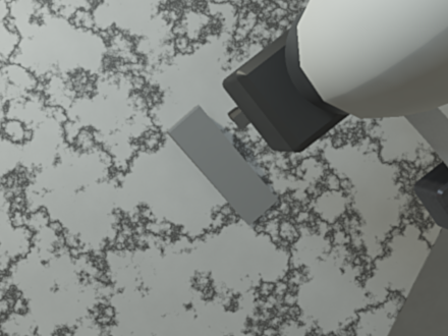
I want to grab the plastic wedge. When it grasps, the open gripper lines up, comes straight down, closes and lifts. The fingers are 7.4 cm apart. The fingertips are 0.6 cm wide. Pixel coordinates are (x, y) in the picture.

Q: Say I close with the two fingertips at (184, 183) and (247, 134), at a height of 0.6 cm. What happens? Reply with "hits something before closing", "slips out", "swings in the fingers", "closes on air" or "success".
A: success
